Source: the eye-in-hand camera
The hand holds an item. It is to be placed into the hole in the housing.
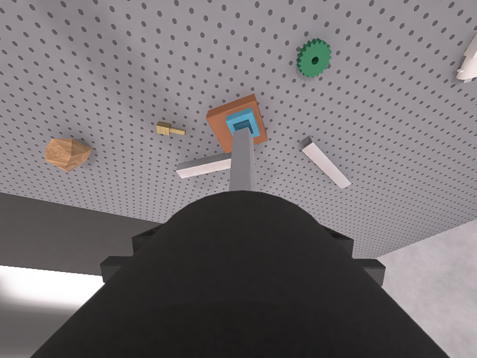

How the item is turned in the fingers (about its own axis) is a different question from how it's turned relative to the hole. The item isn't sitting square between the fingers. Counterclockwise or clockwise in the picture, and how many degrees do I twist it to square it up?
Clockwise, 20°
